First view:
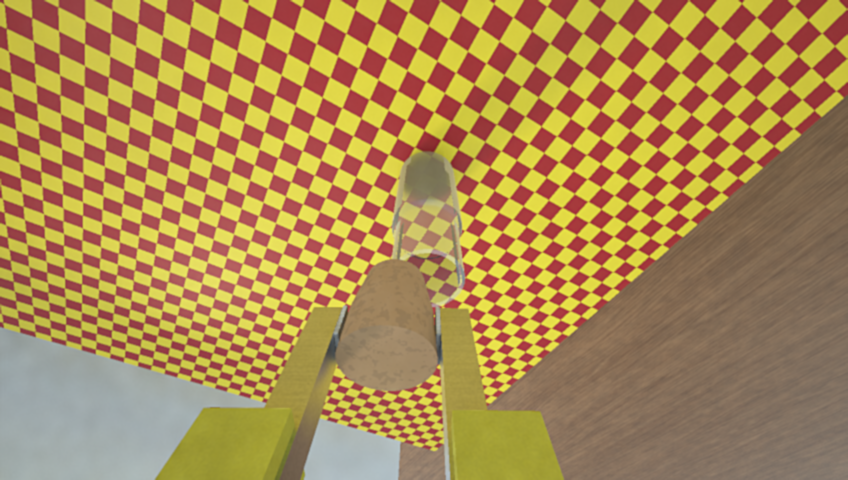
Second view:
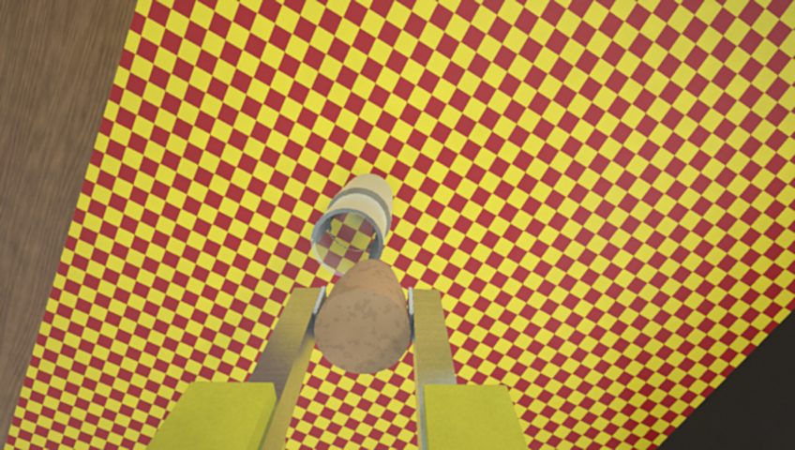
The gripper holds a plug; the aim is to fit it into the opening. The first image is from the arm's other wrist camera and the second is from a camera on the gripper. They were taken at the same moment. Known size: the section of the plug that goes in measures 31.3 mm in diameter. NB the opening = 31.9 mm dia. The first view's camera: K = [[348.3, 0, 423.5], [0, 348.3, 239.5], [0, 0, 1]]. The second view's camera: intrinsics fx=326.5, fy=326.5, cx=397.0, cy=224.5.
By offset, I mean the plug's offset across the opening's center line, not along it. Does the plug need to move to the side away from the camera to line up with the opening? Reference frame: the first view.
Yes
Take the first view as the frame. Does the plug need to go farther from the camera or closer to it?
Farther from the camera, by 12.6 mm.
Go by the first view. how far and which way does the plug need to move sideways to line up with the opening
14.0 mm right
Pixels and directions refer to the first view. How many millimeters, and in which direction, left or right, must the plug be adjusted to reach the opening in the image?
14.0 mm, right
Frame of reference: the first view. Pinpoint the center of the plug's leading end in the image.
(395, 281)
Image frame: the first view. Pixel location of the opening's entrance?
(427, 279)
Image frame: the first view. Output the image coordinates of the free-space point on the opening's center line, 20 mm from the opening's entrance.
(427, 309)
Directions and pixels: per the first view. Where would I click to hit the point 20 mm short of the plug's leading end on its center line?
(391, 317)
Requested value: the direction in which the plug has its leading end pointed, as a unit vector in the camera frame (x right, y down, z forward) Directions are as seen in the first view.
[0.01, -0.55, 0.83]
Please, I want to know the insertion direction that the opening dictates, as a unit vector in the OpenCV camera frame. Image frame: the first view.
[0.01, -0.55, 0.83]
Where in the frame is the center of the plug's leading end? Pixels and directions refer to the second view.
(371, 283)
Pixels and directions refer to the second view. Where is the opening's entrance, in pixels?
(347, 243)
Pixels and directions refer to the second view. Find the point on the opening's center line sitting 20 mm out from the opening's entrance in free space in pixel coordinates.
(340, 258)
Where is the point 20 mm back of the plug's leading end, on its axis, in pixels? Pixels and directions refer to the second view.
(367, 305)
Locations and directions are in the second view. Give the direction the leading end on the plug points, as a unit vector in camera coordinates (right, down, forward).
[0.00, -0.27, 0.96]
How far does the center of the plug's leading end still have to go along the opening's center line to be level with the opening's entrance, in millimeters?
17.3 mm
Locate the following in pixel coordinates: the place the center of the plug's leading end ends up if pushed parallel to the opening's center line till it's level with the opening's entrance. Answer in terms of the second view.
(374, 268)
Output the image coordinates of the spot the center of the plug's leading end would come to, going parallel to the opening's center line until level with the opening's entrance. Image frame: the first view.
(398, 257)
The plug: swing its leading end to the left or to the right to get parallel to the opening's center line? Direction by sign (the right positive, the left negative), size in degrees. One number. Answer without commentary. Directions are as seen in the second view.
0
